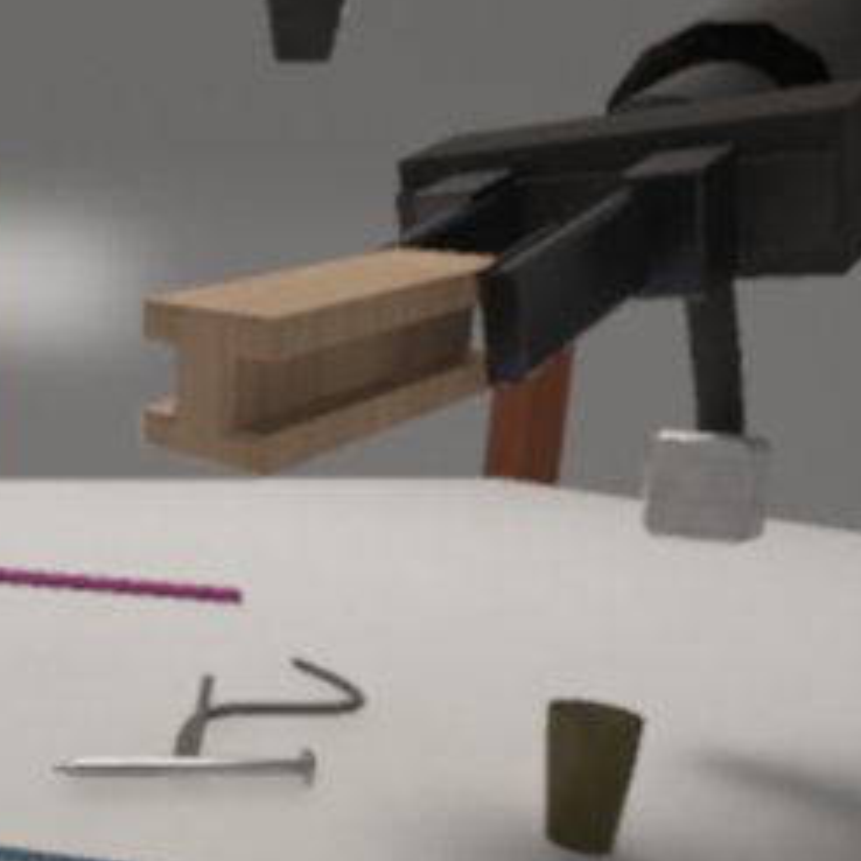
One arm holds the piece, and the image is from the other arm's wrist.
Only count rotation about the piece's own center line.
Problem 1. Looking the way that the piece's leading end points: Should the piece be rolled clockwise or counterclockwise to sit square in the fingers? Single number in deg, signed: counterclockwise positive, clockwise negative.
-8
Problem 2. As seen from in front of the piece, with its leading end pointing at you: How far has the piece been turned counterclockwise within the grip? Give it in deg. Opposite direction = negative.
-8
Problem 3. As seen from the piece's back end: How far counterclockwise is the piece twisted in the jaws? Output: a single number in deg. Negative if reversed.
+8
